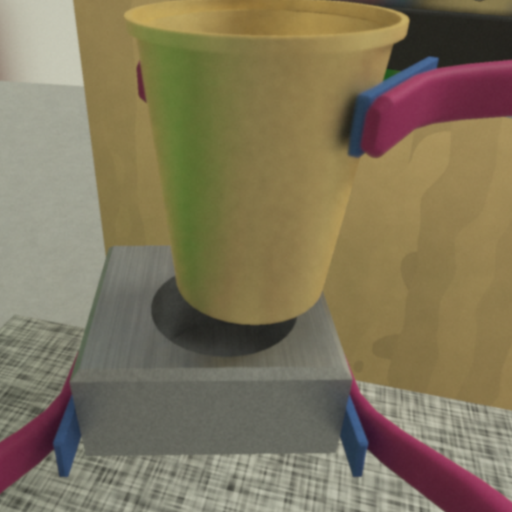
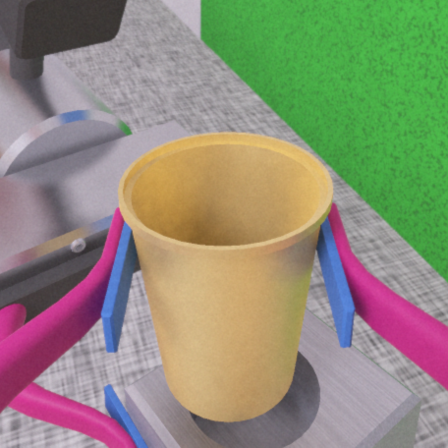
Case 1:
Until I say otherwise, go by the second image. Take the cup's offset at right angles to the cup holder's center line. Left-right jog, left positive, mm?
-5.8 mm
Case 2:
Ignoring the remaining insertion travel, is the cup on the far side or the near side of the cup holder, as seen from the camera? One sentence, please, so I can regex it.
It is on the near side.
